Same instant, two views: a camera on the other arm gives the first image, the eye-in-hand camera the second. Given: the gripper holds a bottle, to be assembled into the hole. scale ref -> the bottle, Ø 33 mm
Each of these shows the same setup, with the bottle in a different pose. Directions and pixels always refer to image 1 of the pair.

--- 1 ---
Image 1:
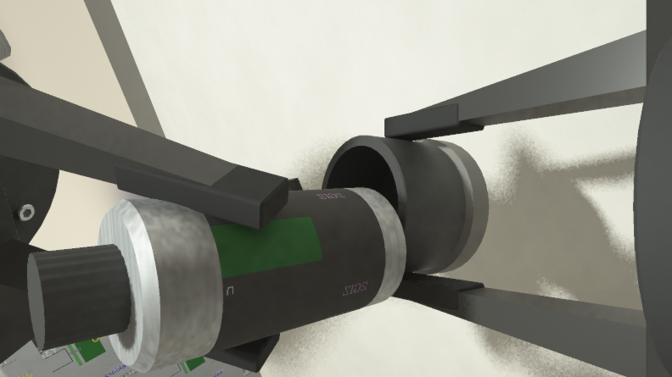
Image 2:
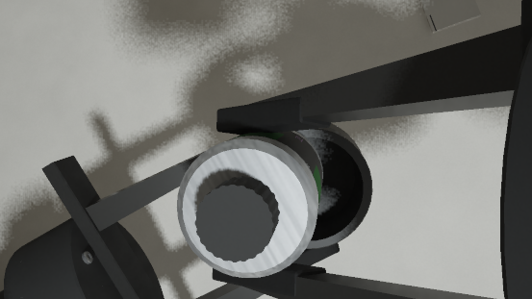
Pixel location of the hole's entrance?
x=357, y=206

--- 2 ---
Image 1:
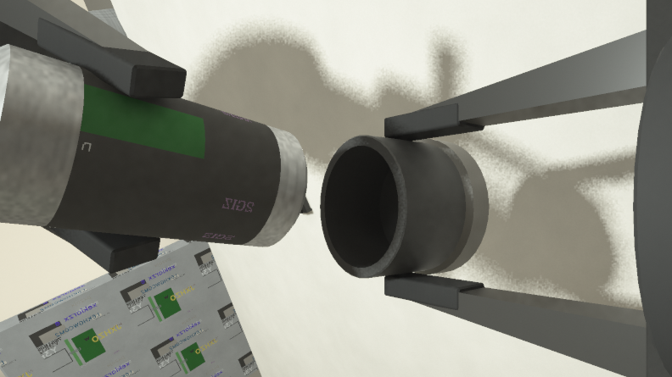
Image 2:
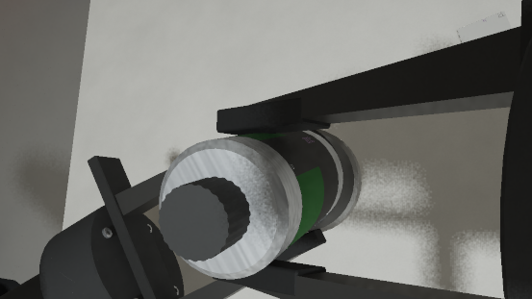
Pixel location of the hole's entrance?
x=357, y=206

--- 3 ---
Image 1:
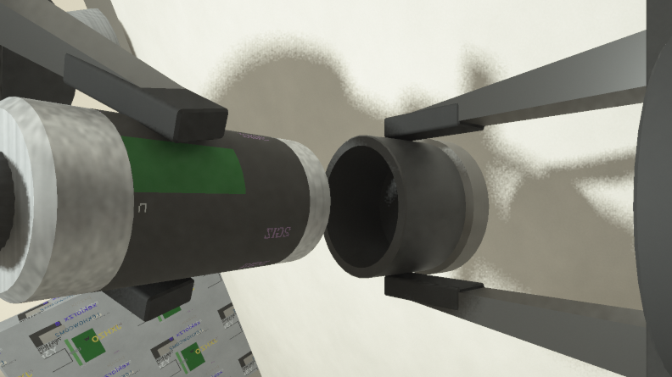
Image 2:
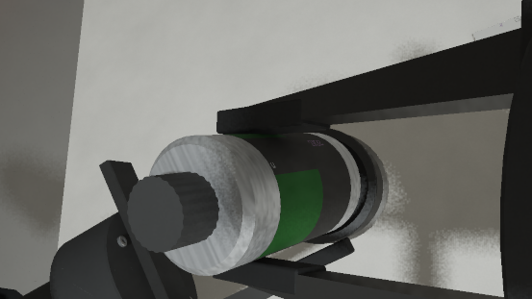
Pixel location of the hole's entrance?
x=357, y=206
